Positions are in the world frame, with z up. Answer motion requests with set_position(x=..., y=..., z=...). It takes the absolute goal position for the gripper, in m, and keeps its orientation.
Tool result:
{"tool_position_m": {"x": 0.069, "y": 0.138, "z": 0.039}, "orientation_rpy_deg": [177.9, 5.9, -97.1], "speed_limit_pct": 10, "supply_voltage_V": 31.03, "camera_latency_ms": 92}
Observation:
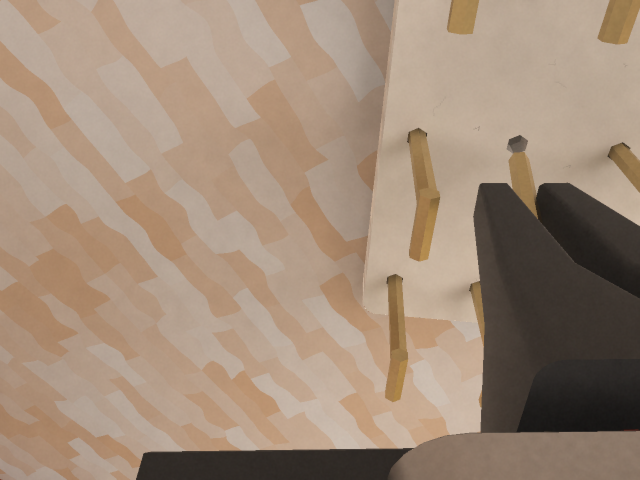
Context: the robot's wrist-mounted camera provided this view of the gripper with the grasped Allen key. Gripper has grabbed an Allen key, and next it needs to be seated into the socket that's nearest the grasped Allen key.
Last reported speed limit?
10%
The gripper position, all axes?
{"x": 0.069, "y": 0.138, "z": 0.039}
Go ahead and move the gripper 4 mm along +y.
set_position(x=0.069, y=0.142, z=0.039)
